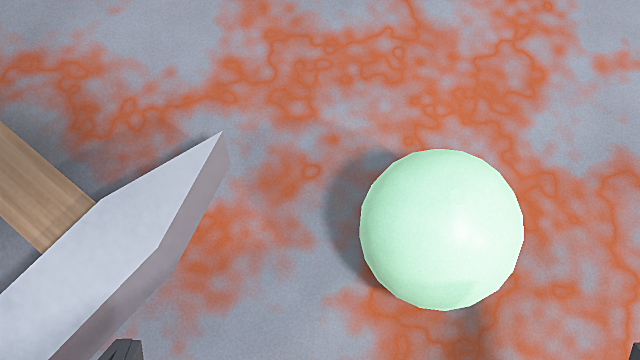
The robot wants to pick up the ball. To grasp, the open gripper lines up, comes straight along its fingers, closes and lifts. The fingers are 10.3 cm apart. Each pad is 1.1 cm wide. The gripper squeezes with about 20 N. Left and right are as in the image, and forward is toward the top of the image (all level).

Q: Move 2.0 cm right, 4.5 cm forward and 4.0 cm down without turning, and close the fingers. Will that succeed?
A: Yes

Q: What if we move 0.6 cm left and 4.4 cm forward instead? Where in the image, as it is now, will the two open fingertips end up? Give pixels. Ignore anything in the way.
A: (141, 170) and (564, 175)
